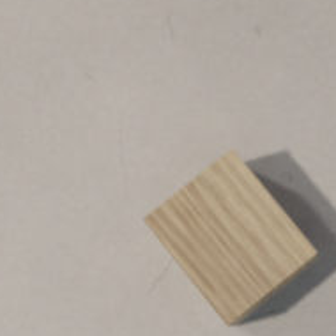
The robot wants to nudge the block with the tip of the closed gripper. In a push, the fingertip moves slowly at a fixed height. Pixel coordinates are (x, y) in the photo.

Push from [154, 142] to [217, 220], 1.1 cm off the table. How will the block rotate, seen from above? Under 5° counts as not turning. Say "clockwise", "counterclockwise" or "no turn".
no turn
